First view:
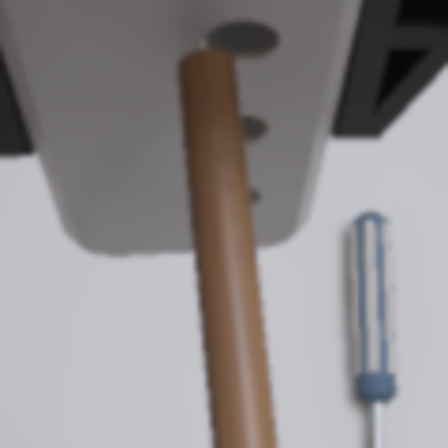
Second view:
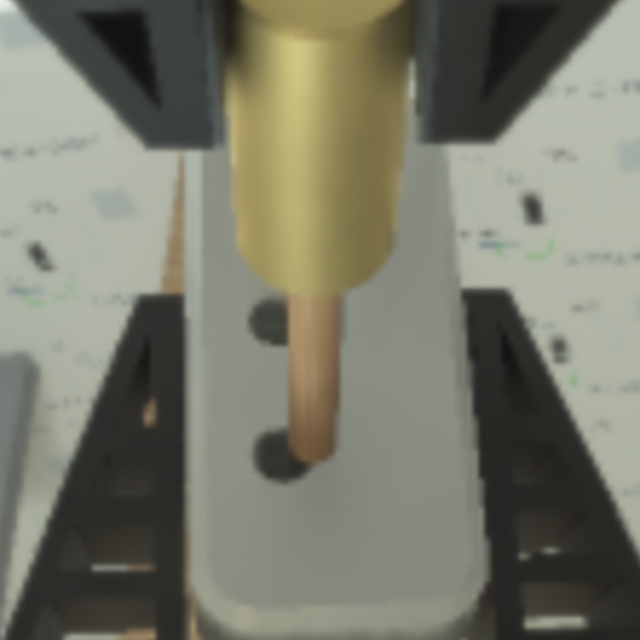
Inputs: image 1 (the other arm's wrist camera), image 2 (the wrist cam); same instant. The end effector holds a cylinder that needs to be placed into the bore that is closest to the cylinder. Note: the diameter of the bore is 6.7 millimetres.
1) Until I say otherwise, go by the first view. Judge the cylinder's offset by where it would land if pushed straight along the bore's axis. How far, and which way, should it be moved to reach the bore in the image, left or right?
3.2 mm right

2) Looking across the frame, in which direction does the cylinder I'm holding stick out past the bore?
To the left.

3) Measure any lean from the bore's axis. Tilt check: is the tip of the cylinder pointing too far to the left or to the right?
left

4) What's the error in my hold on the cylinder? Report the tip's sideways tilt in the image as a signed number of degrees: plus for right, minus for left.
-2°

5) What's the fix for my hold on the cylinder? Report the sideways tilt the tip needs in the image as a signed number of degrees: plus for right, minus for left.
2°
